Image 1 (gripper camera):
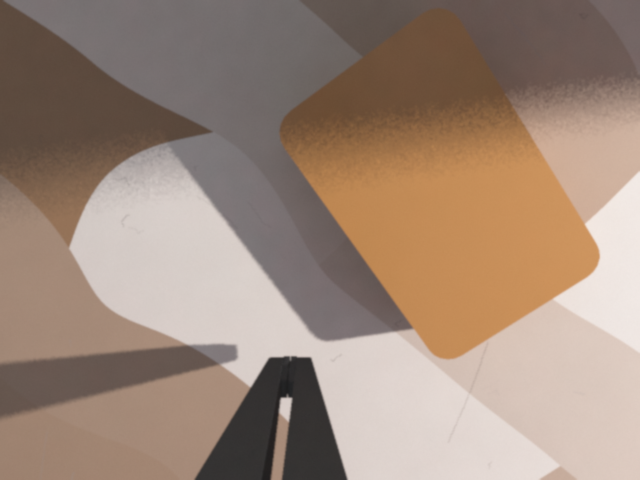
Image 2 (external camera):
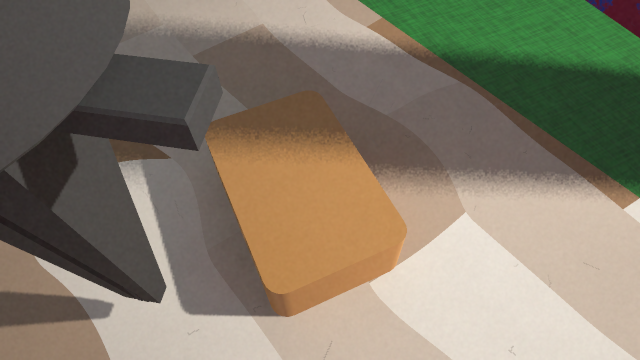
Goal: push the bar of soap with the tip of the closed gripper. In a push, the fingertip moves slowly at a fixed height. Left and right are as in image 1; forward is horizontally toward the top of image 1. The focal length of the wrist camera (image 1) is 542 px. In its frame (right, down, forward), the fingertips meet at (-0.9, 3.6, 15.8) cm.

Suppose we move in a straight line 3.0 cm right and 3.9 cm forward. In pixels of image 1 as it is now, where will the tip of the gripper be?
(399, 234)

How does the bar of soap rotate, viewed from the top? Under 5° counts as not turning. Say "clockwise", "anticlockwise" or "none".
none

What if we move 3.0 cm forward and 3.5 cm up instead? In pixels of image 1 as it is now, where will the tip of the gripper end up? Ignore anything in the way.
(279, 307)

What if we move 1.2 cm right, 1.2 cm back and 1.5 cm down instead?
(330, 376)

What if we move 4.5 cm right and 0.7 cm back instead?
(442, 387)

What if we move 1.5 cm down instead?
(293, 342)
